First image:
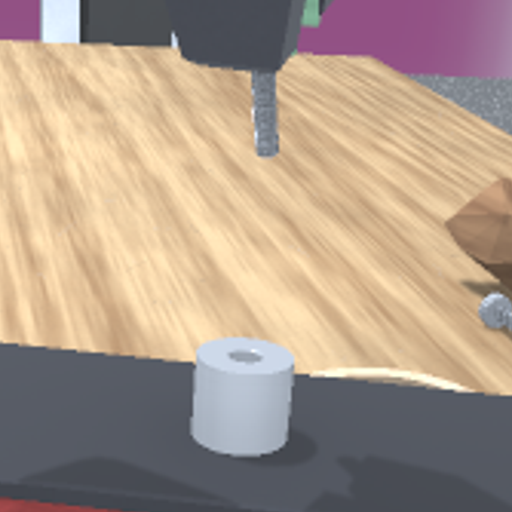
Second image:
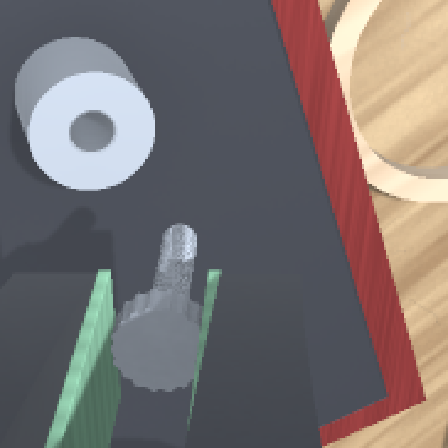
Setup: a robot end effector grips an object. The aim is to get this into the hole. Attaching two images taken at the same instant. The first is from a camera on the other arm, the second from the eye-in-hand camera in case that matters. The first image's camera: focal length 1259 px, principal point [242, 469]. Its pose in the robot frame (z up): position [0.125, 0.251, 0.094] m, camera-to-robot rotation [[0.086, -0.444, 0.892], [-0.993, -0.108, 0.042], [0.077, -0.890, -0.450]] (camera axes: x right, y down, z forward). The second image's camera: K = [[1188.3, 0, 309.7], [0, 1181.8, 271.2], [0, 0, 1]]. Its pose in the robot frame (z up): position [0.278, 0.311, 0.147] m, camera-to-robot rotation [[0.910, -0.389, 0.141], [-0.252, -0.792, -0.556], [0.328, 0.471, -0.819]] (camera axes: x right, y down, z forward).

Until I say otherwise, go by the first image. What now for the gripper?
Swing the object's back end 7° to the right and 17° further from the camera, pivoting on its leading end. Shift the object 0.1 cm to the left and 0.3 cm nearer to the camera. Then guide it straight in.
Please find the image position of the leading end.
[267, 152]
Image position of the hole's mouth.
[245, 355]
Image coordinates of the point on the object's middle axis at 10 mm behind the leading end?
[263, 77]
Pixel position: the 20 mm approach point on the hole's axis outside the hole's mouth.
[258, 207]
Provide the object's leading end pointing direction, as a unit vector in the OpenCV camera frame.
[0.06, 0.72, 0.69]
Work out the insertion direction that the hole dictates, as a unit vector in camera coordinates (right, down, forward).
[-0.08, 0.89, 0.45]
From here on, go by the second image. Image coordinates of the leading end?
[180, 238]
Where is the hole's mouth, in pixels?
[92, 132]
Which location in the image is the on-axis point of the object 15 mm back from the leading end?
[163, 329]
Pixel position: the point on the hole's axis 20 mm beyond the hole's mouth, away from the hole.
[132, 216]
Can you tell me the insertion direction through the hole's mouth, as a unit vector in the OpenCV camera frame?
[-0.33, -0.47, 0.82]
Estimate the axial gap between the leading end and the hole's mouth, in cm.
2.6 cm
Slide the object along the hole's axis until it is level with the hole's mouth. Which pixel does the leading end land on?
[119, 125]
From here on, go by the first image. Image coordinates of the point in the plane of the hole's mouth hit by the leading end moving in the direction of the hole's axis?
[250, 348]
